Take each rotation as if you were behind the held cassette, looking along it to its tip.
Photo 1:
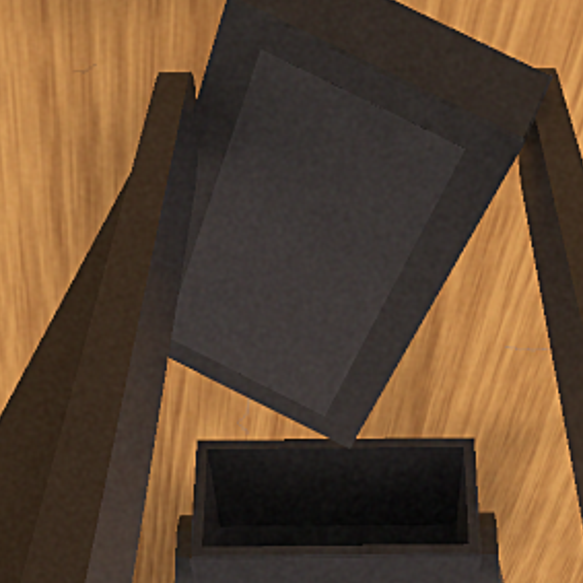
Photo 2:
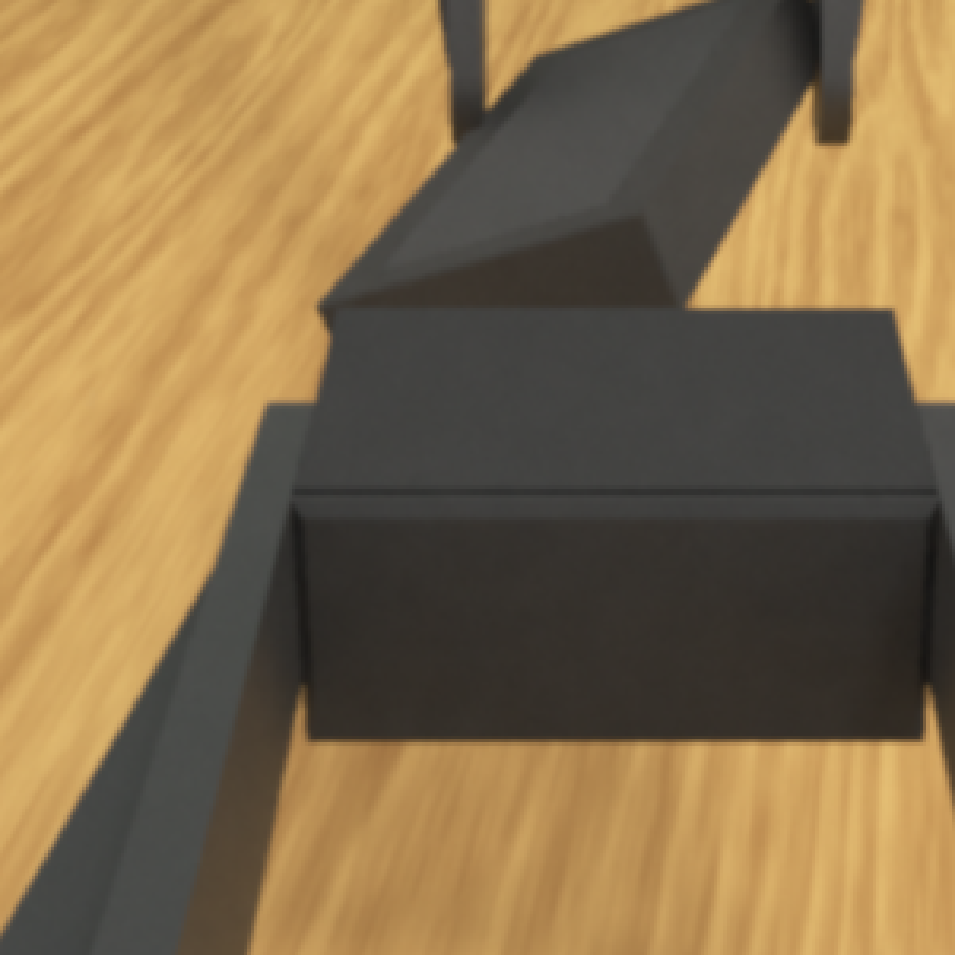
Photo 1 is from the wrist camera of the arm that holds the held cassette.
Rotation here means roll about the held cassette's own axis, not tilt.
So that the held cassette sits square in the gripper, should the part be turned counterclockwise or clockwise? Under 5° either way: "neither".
counterclockwise
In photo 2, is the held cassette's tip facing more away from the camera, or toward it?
toward
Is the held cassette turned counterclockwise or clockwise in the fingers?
clockwise
